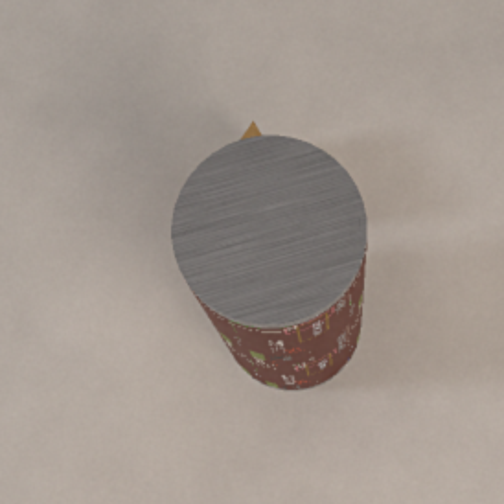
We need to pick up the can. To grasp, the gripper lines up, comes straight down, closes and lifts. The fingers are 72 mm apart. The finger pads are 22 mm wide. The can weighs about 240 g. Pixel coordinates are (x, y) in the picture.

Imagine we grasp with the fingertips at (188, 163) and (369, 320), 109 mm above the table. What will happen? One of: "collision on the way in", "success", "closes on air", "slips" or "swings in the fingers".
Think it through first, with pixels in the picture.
Way in: clear.
The fingers overlap it by 25 mm from their tips.
Width at the pads: 52 mm
Once gripped, the pads press on it head-on.
Weight: about 240 g
Center of mass: (283, 285), 3 mm horizontally from the middle of where it's gripped
The pads can hold that.
Answer: success
